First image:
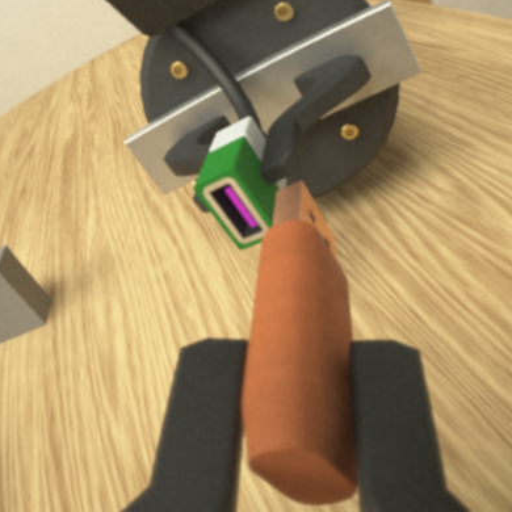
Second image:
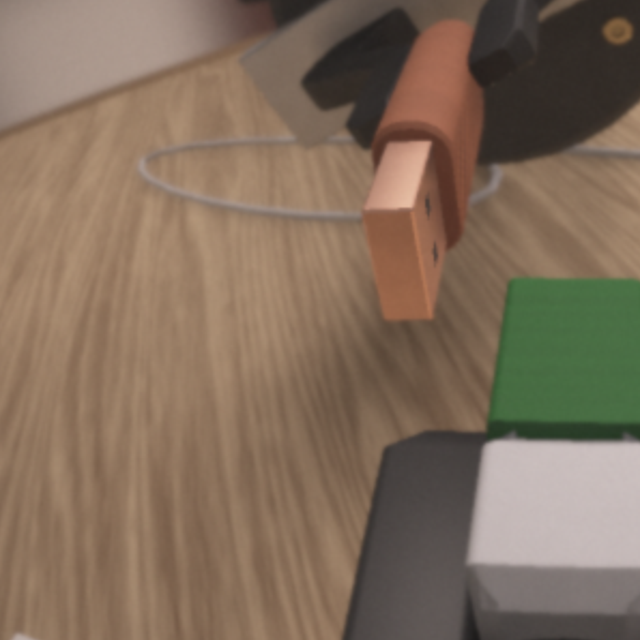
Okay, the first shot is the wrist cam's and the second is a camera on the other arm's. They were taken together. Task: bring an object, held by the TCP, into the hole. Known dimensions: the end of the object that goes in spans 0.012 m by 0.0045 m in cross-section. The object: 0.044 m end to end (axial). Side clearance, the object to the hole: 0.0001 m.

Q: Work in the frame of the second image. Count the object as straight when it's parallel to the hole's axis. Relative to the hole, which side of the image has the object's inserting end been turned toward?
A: Right

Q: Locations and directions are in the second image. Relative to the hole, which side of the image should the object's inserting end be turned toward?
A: Left

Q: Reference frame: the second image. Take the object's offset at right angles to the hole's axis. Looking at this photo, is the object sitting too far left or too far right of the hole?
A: It's sitting too far left.

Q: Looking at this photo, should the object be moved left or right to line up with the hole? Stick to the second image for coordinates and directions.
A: It should be moved right.

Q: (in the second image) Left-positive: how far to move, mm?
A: -15.3 mm
